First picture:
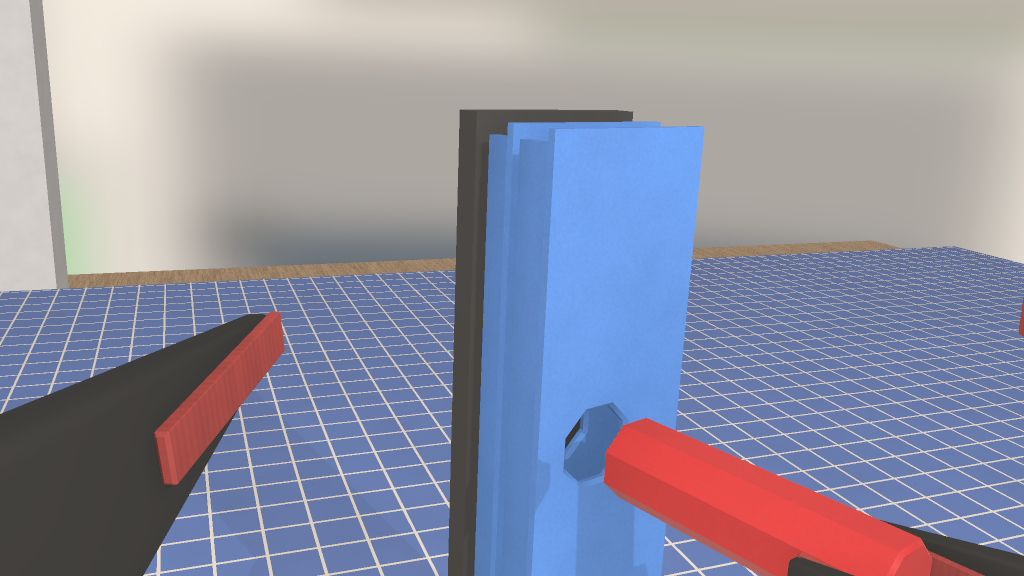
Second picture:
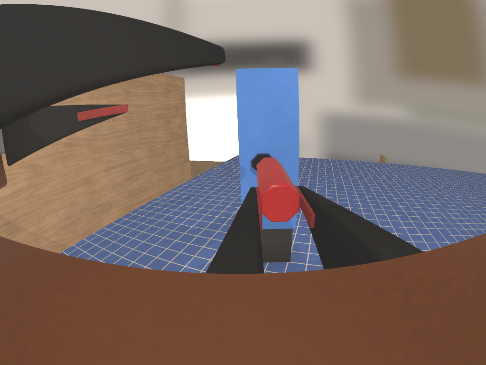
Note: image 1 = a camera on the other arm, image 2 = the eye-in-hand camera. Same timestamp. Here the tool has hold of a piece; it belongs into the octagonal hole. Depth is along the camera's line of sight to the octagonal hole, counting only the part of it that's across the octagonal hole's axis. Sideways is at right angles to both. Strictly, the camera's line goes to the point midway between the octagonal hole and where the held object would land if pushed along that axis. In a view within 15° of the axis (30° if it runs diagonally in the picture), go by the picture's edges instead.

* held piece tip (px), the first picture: [630, 456]
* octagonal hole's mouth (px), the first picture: [596, 445]
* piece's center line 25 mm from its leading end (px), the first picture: [712, 497]
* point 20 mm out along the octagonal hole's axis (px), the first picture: [656, 477]
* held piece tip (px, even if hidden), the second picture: [269, 169]
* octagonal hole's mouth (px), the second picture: [263, 166]
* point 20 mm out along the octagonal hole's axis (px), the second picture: [264, 172]
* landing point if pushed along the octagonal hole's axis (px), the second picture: [268, 167]
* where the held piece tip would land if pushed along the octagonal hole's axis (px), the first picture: [608, 445]

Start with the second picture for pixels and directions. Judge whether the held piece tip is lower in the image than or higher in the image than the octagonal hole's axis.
lower

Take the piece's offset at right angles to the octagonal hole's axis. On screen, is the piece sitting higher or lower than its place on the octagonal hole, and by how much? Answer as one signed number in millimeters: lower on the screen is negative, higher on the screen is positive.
-1 mm

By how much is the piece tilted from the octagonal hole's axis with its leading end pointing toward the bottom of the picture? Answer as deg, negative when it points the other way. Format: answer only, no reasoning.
+1

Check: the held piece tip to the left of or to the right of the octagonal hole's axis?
right

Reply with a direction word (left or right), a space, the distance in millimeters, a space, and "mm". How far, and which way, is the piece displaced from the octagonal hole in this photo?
right 4 mm
